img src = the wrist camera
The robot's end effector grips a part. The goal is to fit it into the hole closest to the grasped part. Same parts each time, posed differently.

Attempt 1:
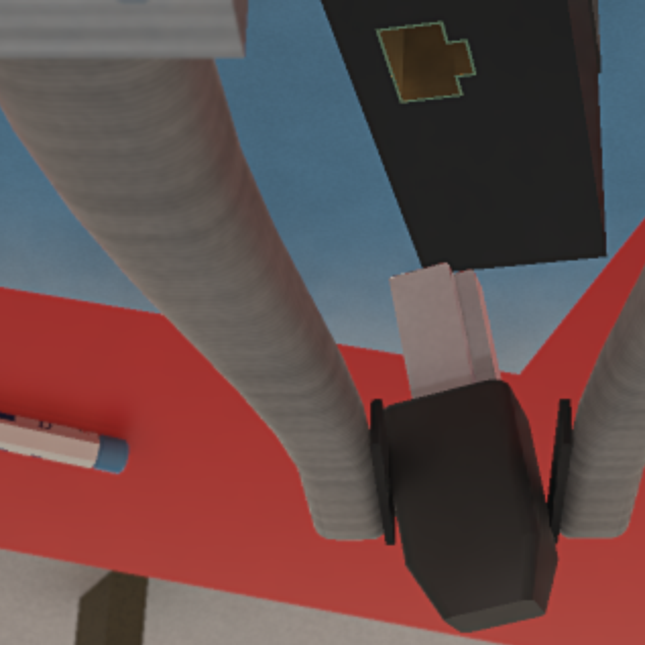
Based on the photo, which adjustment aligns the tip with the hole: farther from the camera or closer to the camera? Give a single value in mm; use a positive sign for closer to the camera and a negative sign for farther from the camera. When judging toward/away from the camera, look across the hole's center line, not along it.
5
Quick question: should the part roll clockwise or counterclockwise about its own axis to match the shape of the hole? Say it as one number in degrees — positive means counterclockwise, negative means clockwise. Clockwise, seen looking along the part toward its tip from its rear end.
-2
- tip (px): (429, 288)
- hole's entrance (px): (420, 63)

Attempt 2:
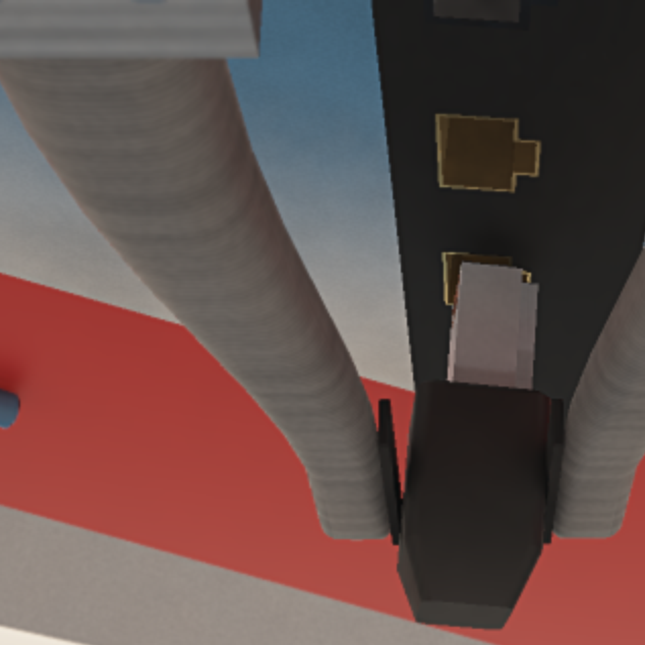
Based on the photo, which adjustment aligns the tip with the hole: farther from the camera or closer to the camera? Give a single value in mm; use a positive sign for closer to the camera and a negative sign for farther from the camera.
-3
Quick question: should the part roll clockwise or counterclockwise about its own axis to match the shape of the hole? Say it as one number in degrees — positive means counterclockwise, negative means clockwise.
6
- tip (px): (486, 286)
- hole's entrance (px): (477, 280)

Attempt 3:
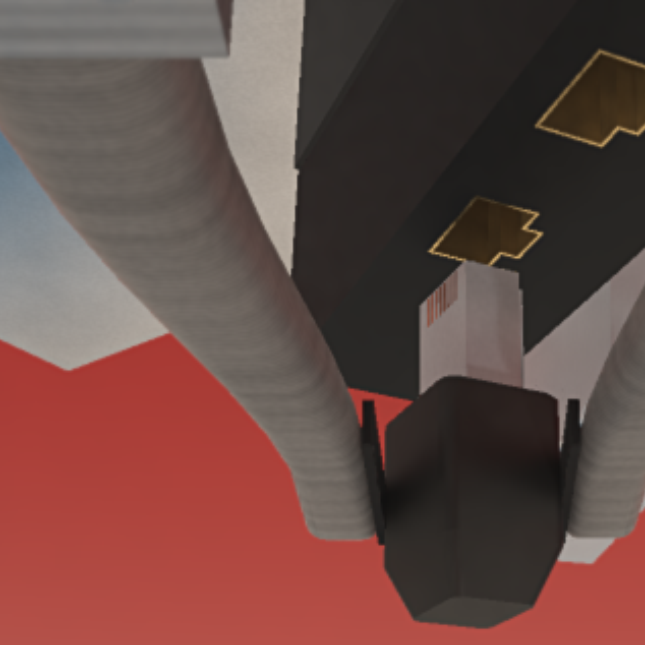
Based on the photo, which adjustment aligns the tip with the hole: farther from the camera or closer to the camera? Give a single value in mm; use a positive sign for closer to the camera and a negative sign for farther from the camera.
4
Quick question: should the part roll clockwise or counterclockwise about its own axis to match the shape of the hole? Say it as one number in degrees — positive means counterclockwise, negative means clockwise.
2
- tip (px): (468, 287)
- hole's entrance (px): (482, 232)

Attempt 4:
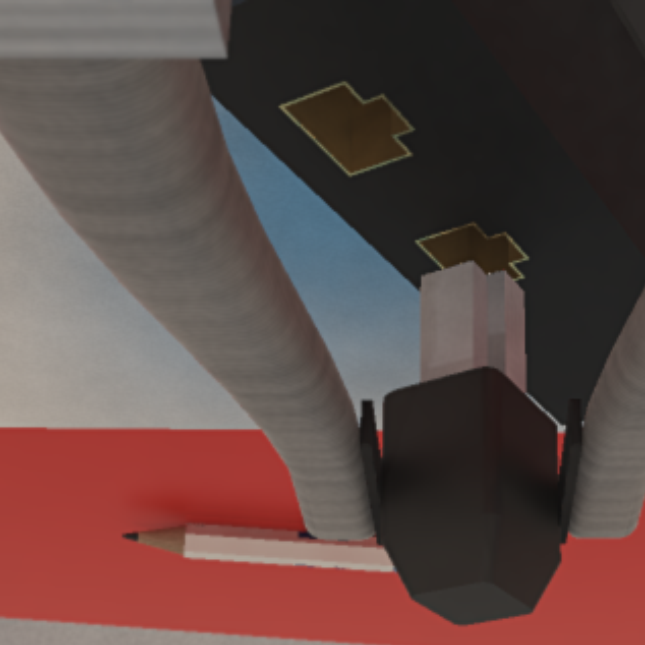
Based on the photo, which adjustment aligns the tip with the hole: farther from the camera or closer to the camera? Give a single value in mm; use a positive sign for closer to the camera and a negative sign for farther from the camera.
0
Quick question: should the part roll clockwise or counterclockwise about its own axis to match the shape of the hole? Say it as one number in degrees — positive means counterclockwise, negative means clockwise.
0
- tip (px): (471, 291)
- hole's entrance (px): (470, 259)
